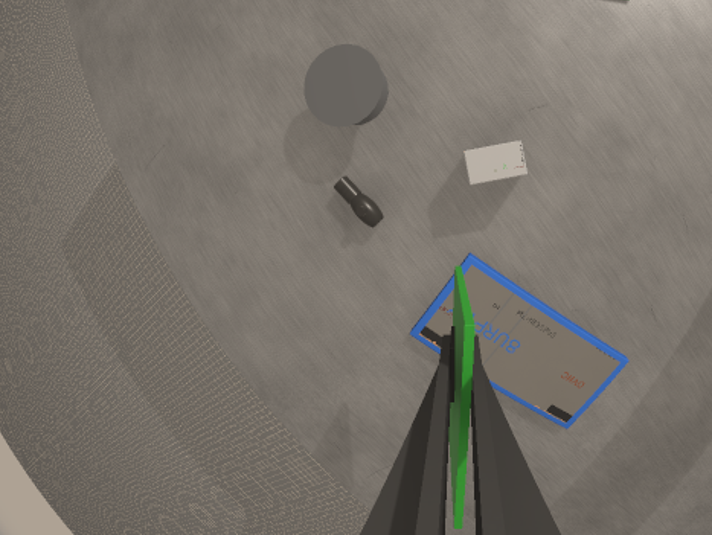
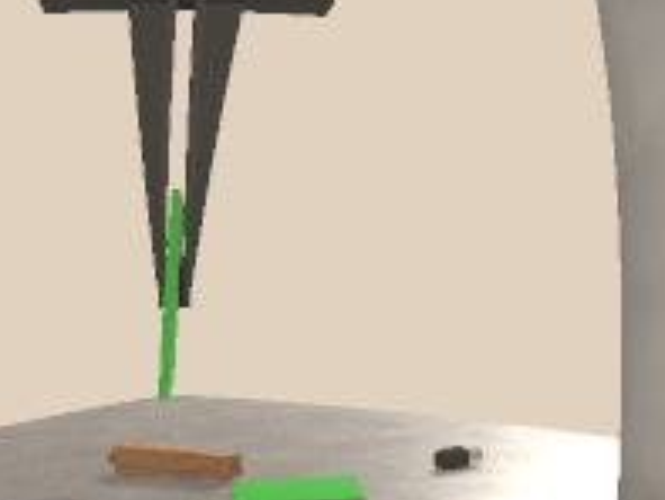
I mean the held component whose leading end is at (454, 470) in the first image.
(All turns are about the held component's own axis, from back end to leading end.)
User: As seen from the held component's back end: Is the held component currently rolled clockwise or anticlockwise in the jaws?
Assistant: anticlockwise
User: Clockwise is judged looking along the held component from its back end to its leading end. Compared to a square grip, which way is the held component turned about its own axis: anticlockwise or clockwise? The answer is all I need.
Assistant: anticlockwise
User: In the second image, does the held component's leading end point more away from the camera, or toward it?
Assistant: toward
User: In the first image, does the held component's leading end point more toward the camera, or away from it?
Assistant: away
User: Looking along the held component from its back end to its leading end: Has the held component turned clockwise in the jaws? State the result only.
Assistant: no
